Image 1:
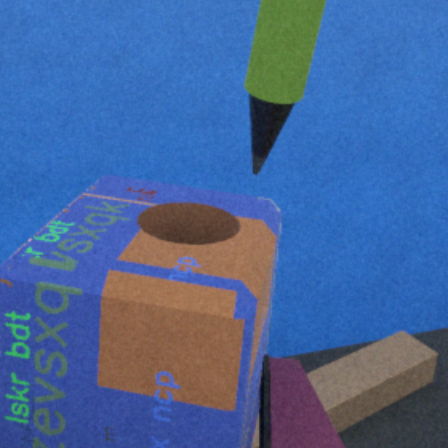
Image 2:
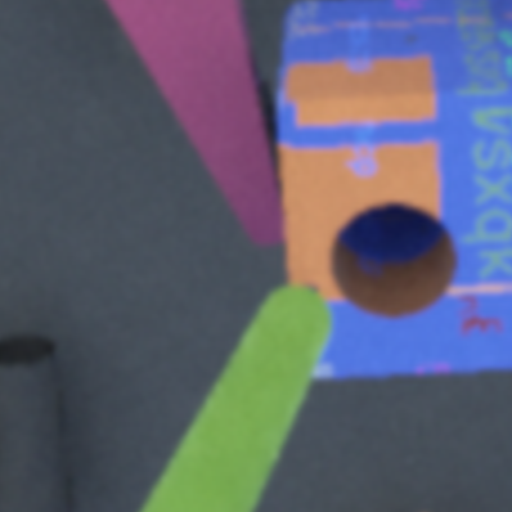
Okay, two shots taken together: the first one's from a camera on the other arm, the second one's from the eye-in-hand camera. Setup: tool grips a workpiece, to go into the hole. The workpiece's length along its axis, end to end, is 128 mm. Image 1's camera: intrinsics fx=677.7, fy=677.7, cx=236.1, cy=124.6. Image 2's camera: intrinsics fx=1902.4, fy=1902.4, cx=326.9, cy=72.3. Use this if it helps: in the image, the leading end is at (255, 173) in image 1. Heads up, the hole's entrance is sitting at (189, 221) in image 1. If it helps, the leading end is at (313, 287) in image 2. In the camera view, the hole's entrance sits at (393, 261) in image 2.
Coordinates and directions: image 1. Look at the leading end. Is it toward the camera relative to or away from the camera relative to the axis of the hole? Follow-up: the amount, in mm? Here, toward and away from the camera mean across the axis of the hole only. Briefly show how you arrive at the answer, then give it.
Image 1: leading end at (255, 173), hole at (189, 221)
Image 2: leading end at (313, 287), hole at (393, 261)
Let g be the gap along the axis, d the offset away from image 1's camera, and s the offset to the right in image 1
s ≈ 9.1 mm
In image 1 it looks 7.5 mm out along the axis: 0.92 g + 0.4 d - 0.02 s = 7.5
In image 2 it looks 2.5 mm out along the axis: 0.44 g + 0.89 d + 0.14 s = 2.5
Solving: g = 9.9 mm, d = -3.5 mm
So: toward, 3.5 mm

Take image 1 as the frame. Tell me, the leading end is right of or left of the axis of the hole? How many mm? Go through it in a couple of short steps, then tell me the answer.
Leading end at (255, 173), hole at (189, 221)
Gap along the axis ≈ 9.9 mm
Pushed straight in, it lands at (249, 236)
Its miss has a component of 61.0 px right
Scale that way ≈ 6.71 px/mm
Offset = 61.0 / 6.71 = 9.1 mm
So: right, 9.1 mm

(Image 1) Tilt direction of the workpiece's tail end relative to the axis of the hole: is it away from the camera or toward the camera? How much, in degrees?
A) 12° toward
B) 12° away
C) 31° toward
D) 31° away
A

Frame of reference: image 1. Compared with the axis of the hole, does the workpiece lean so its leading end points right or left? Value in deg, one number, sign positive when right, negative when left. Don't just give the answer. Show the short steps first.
Leading end at (255, 173)
20 mm back along its center line: (283, 43)
If it were straight, that would be at (270, 33)
The difference has a component of 12.9 px right
At about 7.56 px/mm, that's 12.9 / 7.56 = 1.7 mm
Its tail end leans asin(1.7 / 20) = 5° that way, so its leading end points left
So: -5

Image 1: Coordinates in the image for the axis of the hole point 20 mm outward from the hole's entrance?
(199, 93)

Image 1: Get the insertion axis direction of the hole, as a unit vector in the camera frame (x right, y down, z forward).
[-0.09, 0.96, 0.26]

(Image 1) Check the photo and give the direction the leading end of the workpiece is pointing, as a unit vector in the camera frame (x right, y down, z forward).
[-0.17, 0.88, 0.45]

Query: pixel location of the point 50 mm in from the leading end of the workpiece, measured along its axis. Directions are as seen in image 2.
(235, 439)

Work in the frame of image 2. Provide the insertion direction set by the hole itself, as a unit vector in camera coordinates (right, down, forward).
[0.01, -0.35, 0.94]

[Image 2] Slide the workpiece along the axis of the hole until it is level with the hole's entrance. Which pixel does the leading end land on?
(314, 250)

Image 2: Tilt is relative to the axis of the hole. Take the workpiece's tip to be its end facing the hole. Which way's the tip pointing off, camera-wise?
Away from the camera.

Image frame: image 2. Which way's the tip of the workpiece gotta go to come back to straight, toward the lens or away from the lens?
Toward
